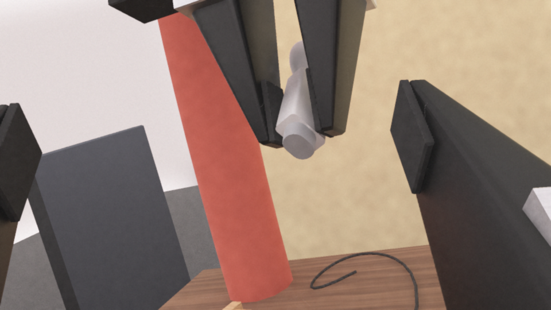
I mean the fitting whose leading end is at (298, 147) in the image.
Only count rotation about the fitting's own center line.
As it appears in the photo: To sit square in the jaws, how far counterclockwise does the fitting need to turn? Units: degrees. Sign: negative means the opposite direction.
-26
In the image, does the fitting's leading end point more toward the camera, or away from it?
Toward
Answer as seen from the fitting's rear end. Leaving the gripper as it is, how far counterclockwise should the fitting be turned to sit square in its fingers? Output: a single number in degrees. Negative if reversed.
26
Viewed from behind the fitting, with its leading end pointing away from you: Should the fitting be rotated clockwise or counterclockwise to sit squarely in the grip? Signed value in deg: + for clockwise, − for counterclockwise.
-26
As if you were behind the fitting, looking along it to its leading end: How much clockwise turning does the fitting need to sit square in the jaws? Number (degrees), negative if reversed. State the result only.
-26
